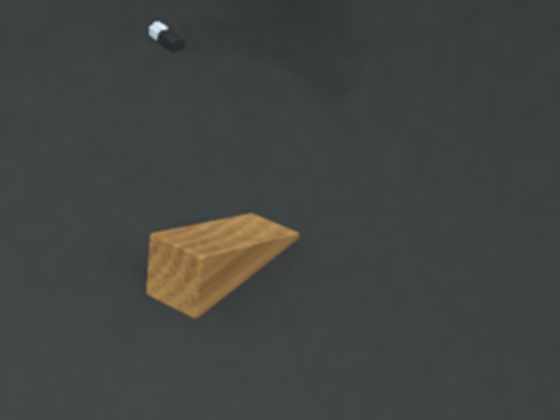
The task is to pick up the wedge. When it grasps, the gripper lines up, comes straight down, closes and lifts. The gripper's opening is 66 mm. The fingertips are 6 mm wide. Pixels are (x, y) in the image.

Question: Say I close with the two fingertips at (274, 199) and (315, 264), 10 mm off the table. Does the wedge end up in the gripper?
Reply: No
